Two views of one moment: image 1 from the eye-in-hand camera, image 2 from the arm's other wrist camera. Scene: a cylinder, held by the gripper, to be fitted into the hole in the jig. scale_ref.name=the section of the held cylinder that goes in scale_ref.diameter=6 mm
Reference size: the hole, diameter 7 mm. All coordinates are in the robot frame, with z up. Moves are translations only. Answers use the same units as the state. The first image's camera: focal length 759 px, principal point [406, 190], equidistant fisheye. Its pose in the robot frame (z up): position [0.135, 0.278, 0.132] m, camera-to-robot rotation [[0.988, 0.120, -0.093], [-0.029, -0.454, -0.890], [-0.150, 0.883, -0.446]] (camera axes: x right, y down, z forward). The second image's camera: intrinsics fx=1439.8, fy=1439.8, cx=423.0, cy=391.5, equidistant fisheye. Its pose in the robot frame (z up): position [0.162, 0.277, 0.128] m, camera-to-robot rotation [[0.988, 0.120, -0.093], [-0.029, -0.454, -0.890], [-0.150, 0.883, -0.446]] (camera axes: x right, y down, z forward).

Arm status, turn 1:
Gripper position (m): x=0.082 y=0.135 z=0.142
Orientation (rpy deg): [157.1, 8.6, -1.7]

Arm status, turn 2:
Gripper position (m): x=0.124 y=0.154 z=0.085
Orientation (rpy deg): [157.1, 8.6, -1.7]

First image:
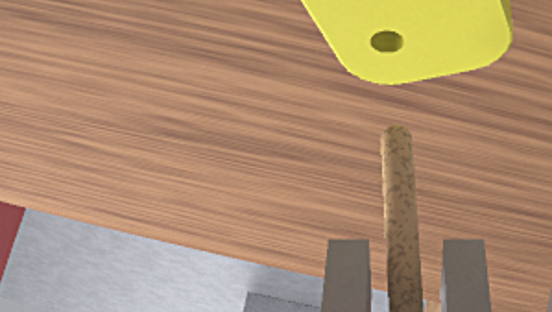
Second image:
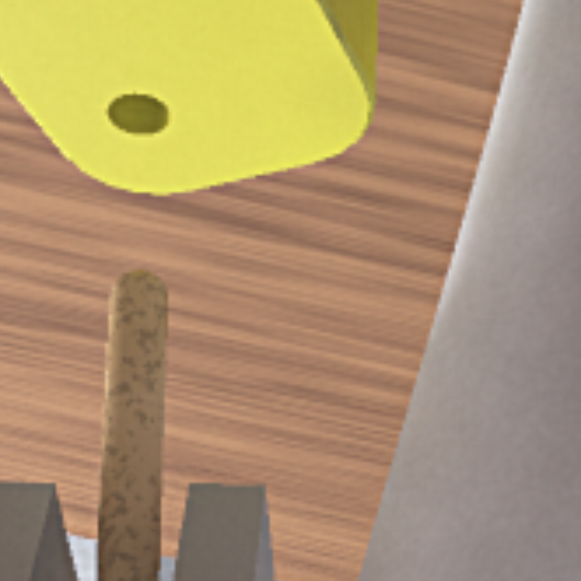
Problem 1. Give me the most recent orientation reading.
[157.1, 8.6, -1.7]

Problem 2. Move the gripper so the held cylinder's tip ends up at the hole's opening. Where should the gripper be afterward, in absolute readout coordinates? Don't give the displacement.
x=0.119 y=0.156 z=0.066
